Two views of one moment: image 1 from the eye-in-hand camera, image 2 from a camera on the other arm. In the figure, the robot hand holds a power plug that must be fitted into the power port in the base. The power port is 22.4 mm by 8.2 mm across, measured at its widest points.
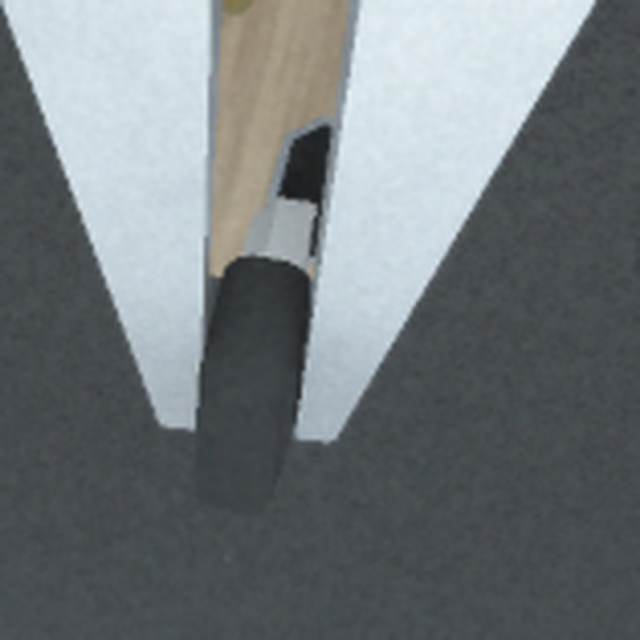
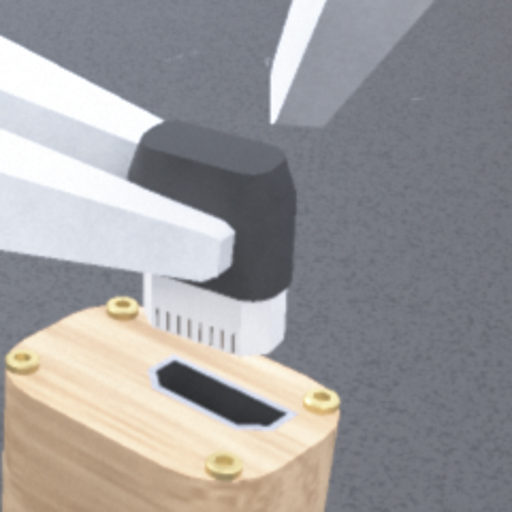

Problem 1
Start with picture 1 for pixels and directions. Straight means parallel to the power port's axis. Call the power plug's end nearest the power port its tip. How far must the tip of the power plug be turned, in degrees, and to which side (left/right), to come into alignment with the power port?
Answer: 6 degrees, left
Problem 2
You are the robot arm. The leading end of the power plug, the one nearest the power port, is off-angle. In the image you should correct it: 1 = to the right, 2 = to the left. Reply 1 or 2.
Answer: 2
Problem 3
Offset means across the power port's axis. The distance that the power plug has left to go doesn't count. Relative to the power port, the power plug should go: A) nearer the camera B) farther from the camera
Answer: B
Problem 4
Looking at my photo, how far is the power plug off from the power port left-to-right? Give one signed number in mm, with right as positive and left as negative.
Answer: -3.3 mm
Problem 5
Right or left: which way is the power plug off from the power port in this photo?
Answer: It's off to the left.
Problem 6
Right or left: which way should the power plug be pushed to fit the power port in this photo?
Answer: It should be pushed to the right.
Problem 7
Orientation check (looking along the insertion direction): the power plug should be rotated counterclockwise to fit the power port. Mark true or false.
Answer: False
